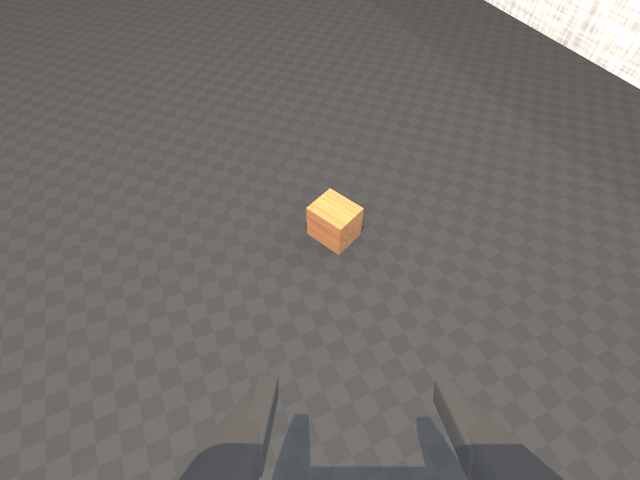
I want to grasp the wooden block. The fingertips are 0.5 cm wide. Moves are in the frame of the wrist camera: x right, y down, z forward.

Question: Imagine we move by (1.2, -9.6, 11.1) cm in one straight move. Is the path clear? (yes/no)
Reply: yes
